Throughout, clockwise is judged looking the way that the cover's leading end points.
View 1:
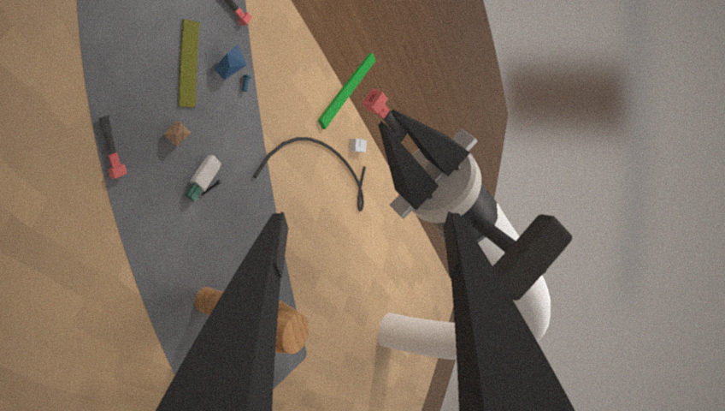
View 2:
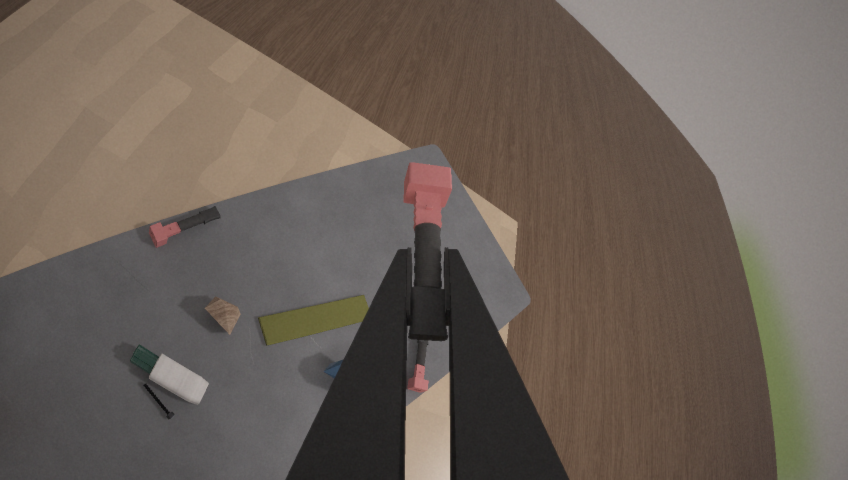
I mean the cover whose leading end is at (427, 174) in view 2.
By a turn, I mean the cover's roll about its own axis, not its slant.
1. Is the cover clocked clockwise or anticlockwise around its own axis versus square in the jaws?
clockwise
